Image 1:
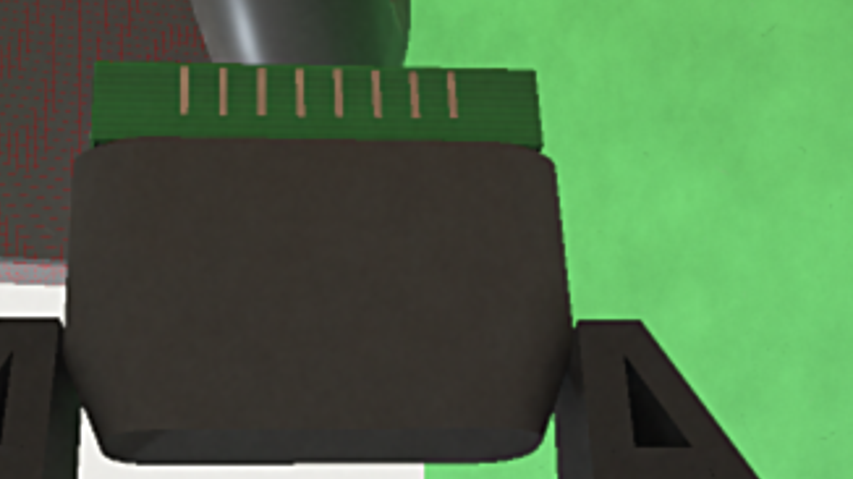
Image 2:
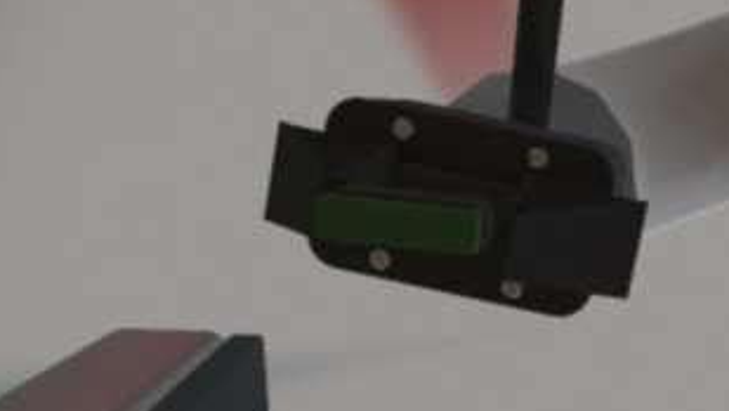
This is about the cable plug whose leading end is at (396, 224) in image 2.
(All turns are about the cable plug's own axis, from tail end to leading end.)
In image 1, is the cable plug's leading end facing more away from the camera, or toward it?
away

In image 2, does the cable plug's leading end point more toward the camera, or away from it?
toward
